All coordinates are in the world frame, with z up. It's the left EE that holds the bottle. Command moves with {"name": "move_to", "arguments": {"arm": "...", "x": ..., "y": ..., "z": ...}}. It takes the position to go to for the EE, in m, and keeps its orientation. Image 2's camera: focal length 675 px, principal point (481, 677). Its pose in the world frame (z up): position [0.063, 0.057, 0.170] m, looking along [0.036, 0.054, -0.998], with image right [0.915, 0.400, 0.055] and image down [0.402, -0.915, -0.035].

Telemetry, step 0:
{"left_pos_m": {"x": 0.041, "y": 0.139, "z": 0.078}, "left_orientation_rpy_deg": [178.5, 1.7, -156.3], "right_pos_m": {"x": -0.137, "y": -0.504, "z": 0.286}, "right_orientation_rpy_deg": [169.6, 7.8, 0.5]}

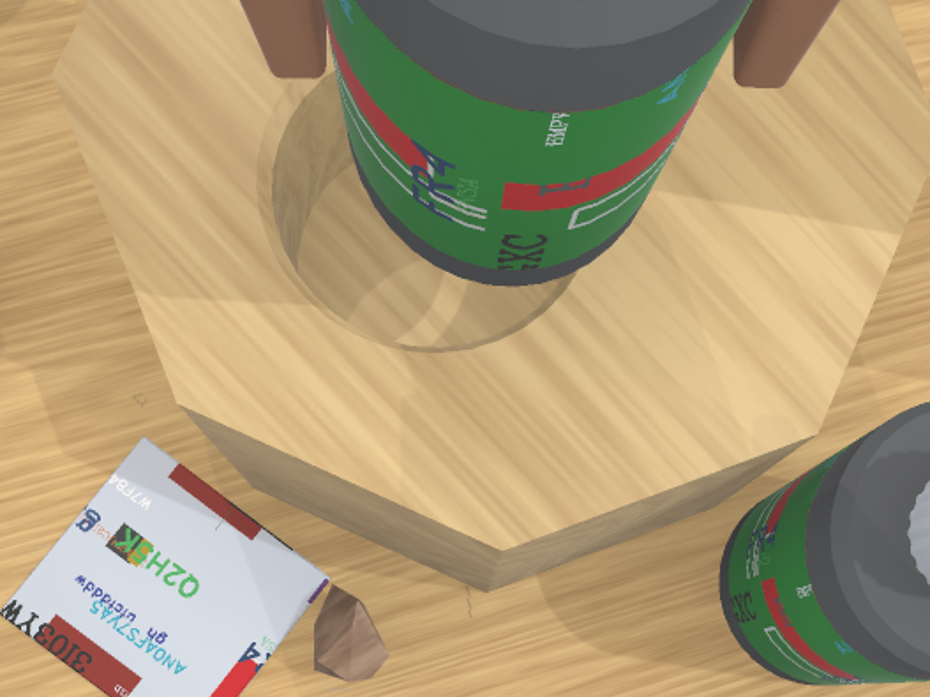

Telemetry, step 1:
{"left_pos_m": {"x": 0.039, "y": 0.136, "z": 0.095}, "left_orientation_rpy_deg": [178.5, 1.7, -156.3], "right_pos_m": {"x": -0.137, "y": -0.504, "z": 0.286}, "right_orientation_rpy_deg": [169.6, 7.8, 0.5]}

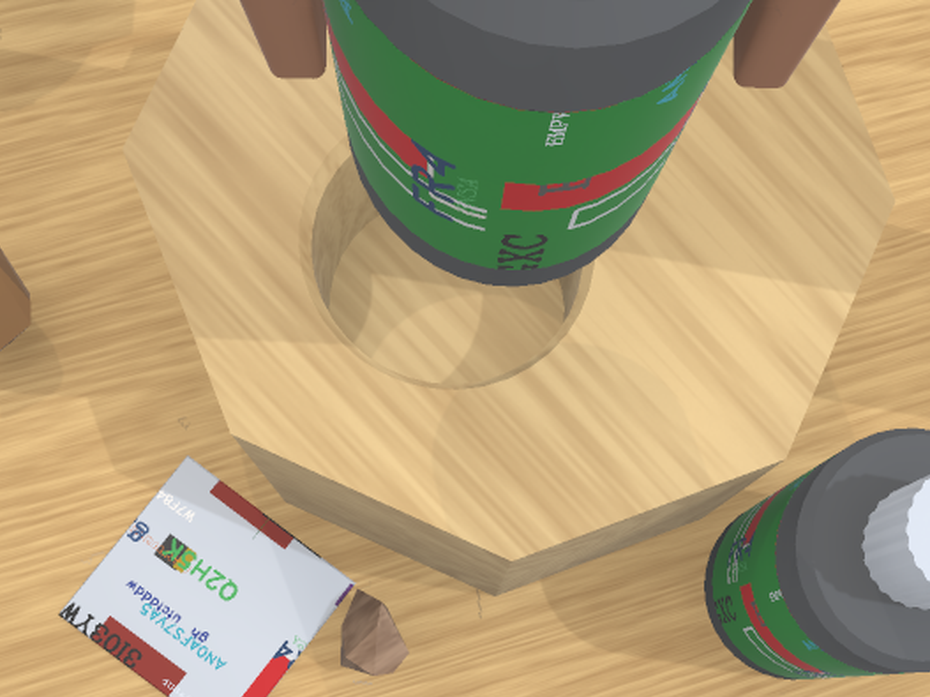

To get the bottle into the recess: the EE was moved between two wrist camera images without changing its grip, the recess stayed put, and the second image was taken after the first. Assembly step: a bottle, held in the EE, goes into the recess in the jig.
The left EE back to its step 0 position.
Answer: {"name": "move_to", "arguments": {"arm": "left", "x": 0.041, "y": 0.139, "z": 0.078}}

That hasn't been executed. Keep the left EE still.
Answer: {"name": "move_to", "arguments": {"arm": "left", "x": 0.039, "y": 0.136, "z": 0.095}}
